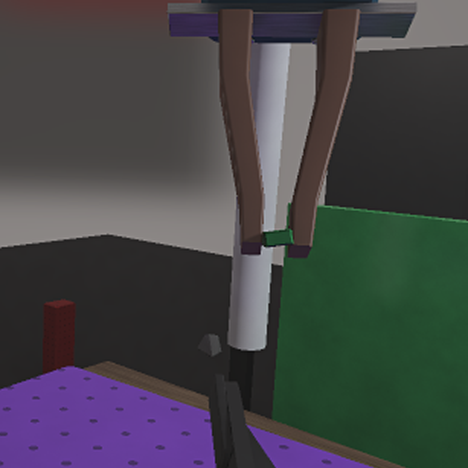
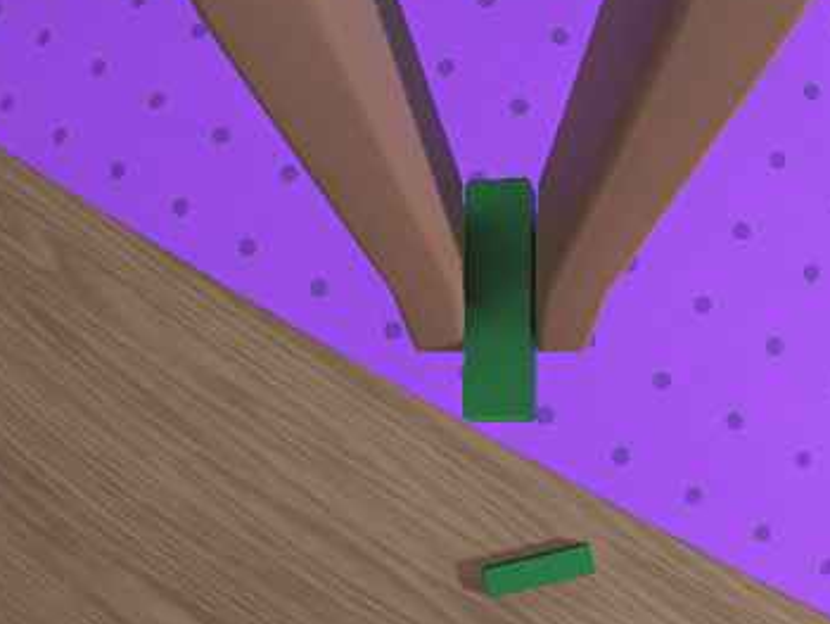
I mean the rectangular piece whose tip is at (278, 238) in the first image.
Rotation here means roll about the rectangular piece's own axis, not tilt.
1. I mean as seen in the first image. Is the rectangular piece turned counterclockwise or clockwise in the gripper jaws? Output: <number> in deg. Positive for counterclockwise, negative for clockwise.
11.6
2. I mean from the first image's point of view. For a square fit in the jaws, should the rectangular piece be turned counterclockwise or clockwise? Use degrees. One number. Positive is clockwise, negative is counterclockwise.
11.6
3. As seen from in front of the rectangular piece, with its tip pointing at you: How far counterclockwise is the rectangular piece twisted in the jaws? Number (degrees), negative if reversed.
11.6
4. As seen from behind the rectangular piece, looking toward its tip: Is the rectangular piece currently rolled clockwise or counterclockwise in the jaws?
clockwise
